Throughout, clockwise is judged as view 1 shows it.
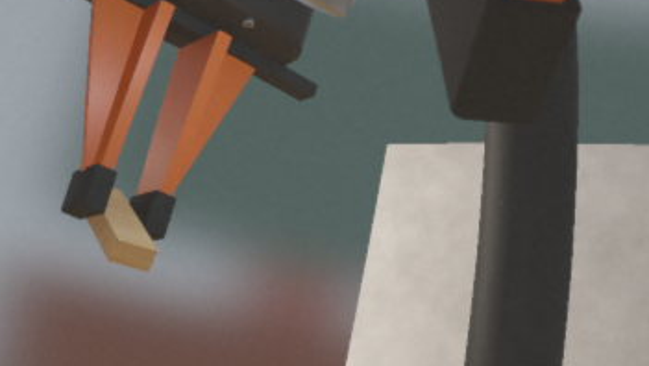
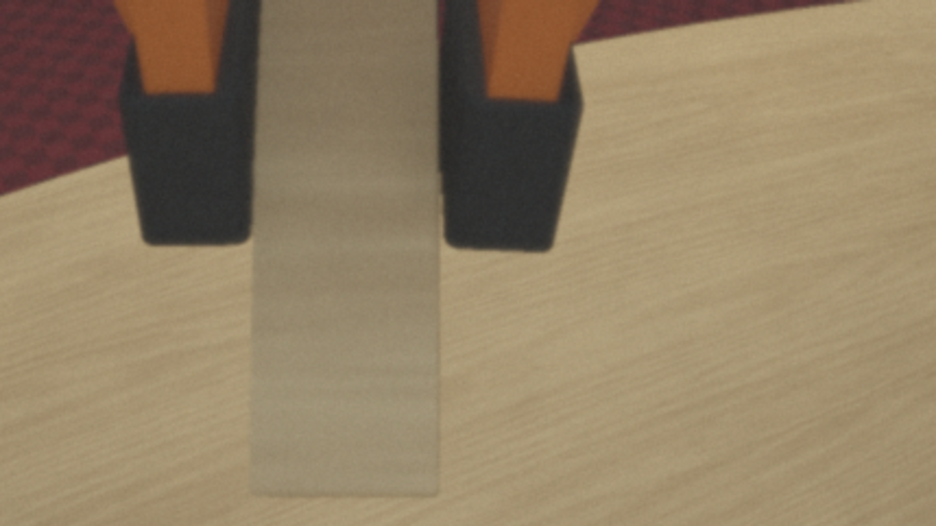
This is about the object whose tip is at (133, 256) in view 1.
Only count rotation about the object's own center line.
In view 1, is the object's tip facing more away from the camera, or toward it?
Toward

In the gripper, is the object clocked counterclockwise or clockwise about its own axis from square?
Counterclockwise

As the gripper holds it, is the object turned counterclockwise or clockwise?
Counterclockwise
